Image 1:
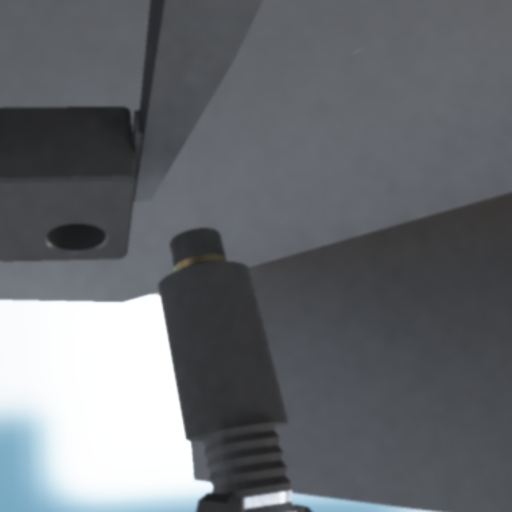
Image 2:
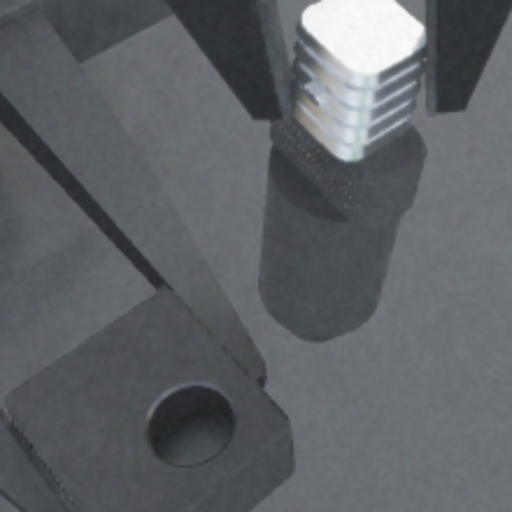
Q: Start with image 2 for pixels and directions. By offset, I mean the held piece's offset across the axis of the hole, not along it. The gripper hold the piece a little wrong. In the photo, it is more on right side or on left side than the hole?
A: Right side
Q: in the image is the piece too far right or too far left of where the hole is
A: too far right
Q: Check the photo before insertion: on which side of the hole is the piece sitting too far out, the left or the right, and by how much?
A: The right, 21.2 mm
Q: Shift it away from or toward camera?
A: Toward
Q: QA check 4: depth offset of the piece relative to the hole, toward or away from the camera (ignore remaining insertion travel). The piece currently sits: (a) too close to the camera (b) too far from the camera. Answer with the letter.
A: b
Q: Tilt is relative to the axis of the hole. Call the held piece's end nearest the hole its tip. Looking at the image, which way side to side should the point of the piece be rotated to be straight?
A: Right
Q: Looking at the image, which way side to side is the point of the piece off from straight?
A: Left
